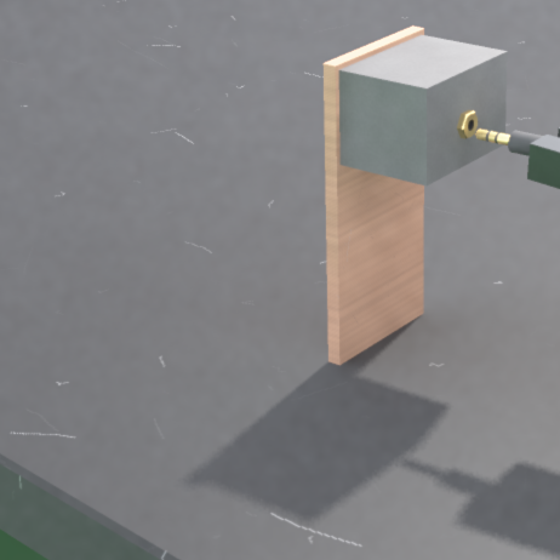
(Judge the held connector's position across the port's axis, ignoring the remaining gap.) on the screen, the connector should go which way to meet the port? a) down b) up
b
